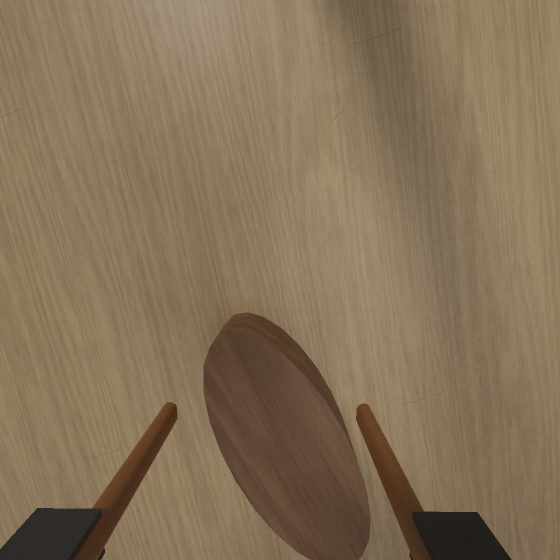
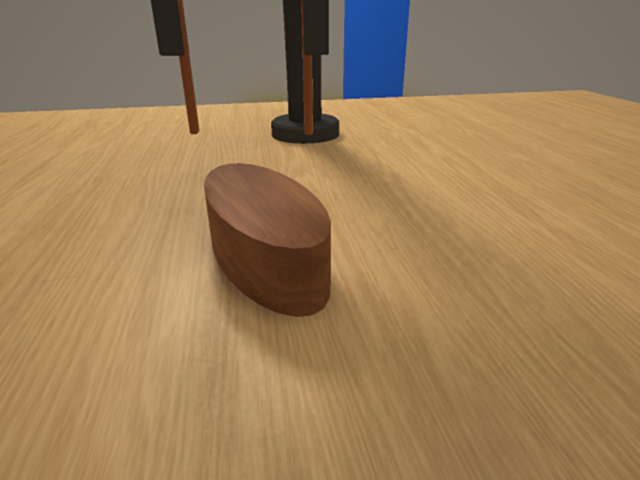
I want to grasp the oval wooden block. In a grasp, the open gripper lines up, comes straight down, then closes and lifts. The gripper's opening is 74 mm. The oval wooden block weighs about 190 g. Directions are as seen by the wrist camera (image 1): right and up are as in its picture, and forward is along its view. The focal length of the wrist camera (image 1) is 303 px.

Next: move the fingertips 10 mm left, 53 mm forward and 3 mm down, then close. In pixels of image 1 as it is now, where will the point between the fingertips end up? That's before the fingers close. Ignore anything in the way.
(253, 378)

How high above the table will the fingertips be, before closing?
21 mm

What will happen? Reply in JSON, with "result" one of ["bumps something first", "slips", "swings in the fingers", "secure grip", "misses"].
{"result": "bumps something first"}

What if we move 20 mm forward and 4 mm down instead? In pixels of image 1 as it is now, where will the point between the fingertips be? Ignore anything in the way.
(268, 402)

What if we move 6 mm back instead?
(266, 419)

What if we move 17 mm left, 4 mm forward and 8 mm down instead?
(228, 428)

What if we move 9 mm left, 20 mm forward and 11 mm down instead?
(250, 416)
